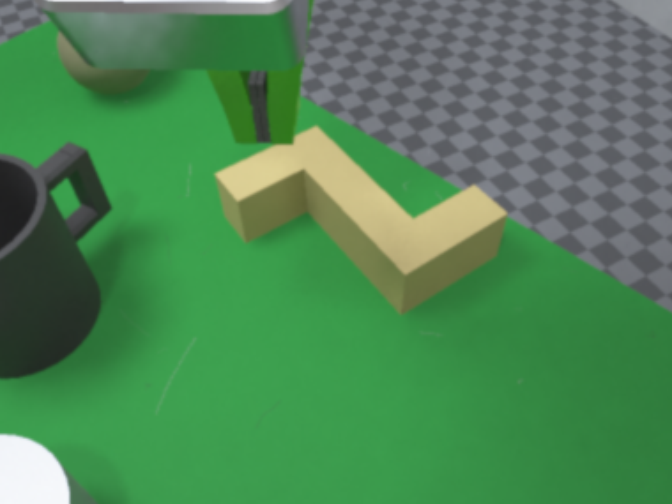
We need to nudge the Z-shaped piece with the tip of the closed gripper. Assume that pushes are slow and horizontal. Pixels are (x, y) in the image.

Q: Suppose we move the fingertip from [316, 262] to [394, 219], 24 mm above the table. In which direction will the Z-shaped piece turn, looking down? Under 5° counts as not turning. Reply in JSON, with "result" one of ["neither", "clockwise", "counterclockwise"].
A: {"result": "counterclockwise"}
